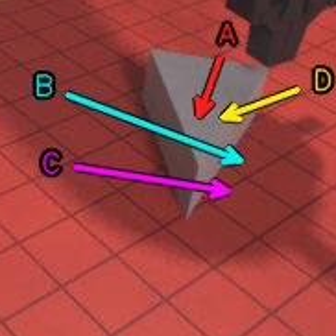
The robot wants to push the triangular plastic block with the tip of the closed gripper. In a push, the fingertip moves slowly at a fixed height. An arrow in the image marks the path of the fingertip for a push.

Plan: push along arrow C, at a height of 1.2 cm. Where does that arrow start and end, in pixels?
From (75, 167) to (227, 191)

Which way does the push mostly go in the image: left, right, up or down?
right

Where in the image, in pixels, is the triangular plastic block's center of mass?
(199, 114)

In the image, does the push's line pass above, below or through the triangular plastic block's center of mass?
Below it

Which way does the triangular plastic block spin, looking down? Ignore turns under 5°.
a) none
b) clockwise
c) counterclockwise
c
